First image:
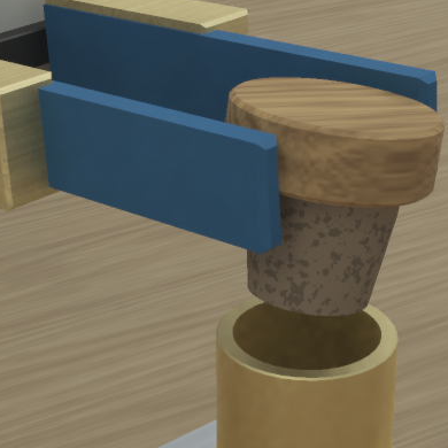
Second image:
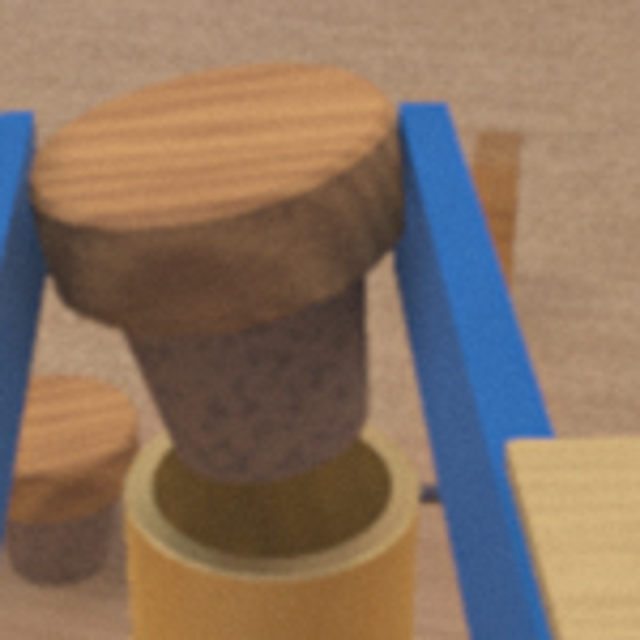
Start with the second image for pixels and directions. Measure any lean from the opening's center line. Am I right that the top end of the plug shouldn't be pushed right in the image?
No
